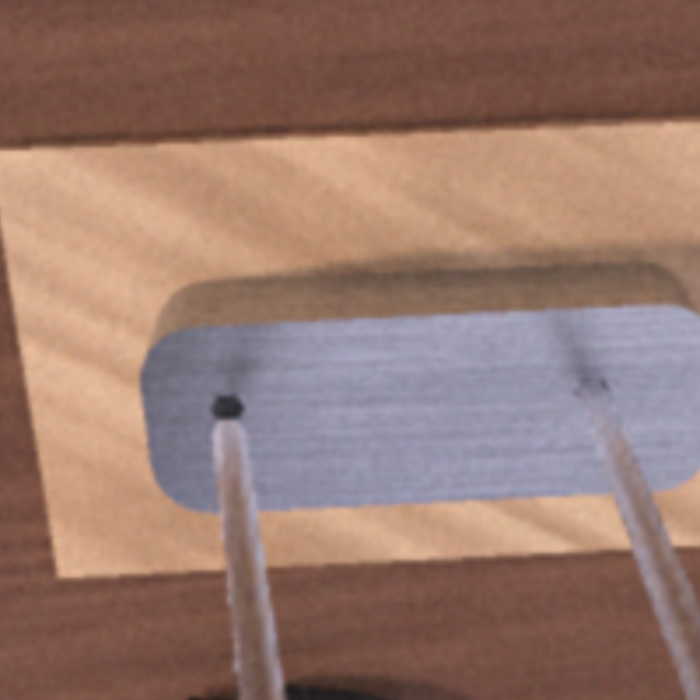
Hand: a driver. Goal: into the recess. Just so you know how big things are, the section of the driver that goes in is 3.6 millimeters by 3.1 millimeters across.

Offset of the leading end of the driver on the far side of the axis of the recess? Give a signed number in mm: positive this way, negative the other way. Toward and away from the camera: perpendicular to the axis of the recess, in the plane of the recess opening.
-1
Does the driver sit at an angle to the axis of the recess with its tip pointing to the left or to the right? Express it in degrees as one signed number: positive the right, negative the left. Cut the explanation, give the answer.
-8
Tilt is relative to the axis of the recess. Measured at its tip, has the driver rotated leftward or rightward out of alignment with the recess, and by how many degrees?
Leftward, 8°
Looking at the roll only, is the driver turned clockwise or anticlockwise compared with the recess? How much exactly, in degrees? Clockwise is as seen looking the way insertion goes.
Hard to tell from this view: probably between 17° clockwise and 11° anticlockwise. I'd look again from closer, or from another side.
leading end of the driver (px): (228, 432)
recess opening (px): (227, 409)
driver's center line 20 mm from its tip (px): (240, 525)
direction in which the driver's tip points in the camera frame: [-0.17, -0.49, 0.85]
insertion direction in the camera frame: [-0.05, -0.45, 0.89]
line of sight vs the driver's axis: 27°
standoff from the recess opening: 8 mm
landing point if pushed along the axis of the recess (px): (233, 403)
